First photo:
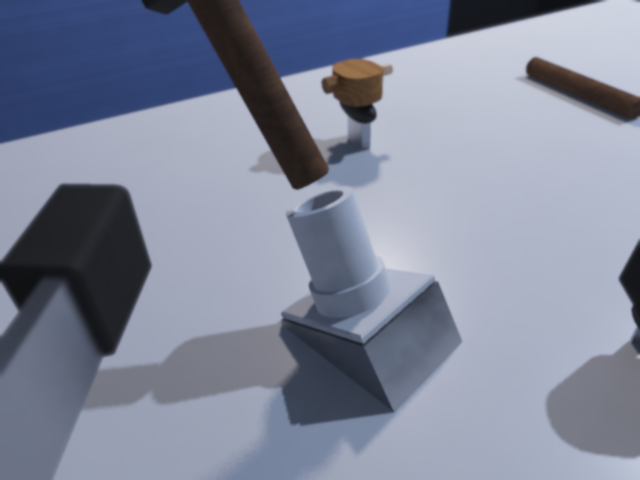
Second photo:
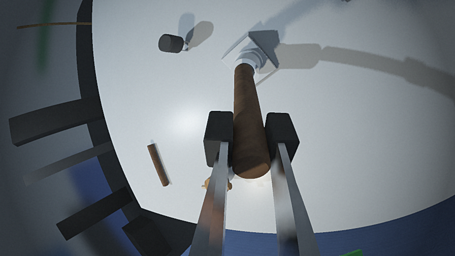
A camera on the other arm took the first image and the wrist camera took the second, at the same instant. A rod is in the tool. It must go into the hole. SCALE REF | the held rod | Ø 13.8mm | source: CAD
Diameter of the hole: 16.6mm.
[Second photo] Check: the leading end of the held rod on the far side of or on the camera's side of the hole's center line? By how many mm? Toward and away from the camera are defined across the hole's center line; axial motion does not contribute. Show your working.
The second photo: tip at [243, 71], hole at [244, 72]
The first photo: tip at [312, 181], hole at [319, 201]
Let g be the gap along the axis, d the offset away from the second photo's camera, and s the offset to the right in the second photo
s ≈ -1.5 mm
In the second photo it looks 0.0 mm out along the axis: 0.31 g + 0.95 d + 0.02 s = 0.0
In the first photo it looks 6.9 mm out along the axis: 0.96 g + 0.24 d + 0.13 s = 6.9
Solving: g = 8.0 mm, d = -2.6 mm
=> camera's side, 2.6 mm

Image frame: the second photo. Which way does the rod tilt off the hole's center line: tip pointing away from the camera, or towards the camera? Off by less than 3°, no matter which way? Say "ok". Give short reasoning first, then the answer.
Tip at [243, 71]
50 mm back along its center line: [246, 106]
If it were straight, that would be at [230, 99]
The difference has a component of 1.7 px away from the camera
At about 1.69 px/mm, that's 1.7 / 1.69 = 1.0 mm
Its rear end leans asin(1.0 / 50) = 1° that way, so its tip points towards the camera
=> ok
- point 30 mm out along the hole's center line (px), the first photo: [287, 115]
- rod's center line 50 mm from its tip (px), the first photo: [233, 38]
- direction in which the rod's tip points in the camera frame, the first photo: [0.48, 0.85, 0.23]
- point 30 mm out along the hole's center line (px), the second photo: [239, 85]
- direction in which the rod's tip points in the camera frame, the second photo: [0.04, -0.65, 0.76]
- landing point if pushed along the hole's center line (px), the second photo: [244, 69]
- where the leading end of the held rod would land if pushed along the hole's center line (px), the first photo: [320, 203]

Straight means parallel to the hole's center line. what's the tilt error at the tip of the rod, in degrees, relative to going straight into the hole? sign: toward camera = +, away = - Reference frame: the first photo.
+6°

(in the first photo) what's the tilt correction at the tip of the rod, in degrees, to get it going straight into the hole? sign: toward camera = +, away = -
-6°

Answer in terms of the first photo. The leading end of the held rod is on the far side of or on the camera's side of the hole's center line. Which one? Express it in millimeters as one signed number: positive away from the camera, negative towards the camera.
-3.0

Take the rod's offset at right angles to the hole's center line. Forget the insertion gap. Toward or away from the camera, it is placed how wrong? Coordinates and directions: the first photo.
Too much toward the camera
